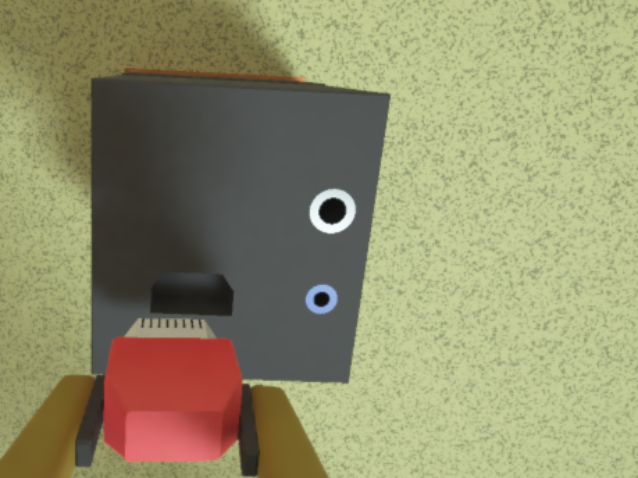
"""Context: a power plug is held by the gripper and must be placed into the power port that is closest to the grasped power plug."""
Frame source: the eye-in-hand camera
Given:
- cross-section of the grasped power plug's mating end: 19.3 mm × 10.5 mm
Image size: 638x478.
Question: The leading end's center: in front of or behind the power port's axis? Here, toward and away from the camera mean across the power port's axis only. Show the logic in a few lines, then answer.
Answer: Leading end at x=170, y=341, power port at x=192, y=294
Gap along the axis ≈ 14.3 mm
Pushed straight in, it lands at x=172, y=307
Its miss has a component of 13.6 px away from the viewer
Scale that way ≈ 3.83 px/mm
Offset = 13.6 / 3.83 = 3.6 mm
So: Behind

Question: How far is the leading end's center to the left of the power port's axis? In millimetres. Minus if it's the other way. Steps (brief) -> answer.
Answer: Leading end at x=170, y=341, power port at x=192, y=294
Gap along the axis ≈ 14.3 mm
Pushed straight in, it lands at x=172, y=307
Its miss has a component of 19.6 px to the left
Scale that way ≈ 4.2 px/mm
Offset = 19.6 / 4.2 = 4.7 mm
So: +4.7

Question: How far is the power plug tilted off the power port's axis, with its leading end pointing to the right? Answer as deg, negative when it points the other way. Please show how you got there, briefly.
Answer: Leading end at x=170, y=341
20 mm back along its center line: x=172, y=405
If it were straight, that would be at x=166, y=409
The difference has a component of 6.5 px to the right
At about 5.99 px/mm, that's 6.5 / 5.99 = 1.1 mm
Its back end leans asin(1.1 / 20) = 3° that way, so its leading end points to the left
So: -3
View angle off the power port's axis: 27°
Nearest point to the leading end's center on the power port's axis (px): x=193, y=326
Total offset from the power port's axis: 5.9 mm
